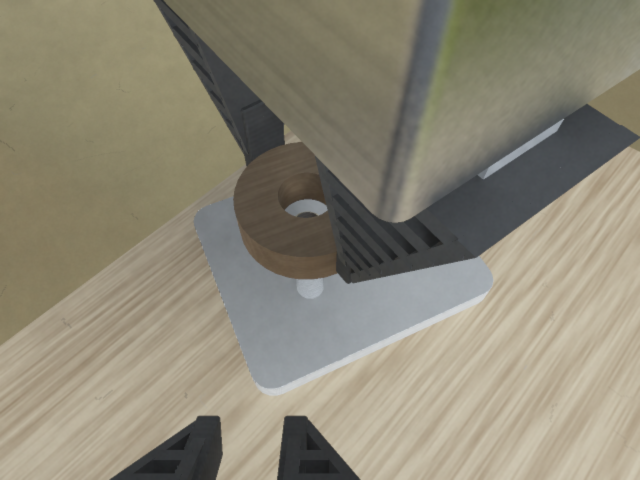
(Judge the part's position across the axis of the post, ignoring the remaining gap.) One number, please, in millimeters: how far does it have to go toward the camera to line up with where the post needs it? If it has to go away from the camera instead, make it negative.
+1.1 mm
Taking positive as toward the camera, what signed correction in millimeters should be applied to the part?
+1.1 mm
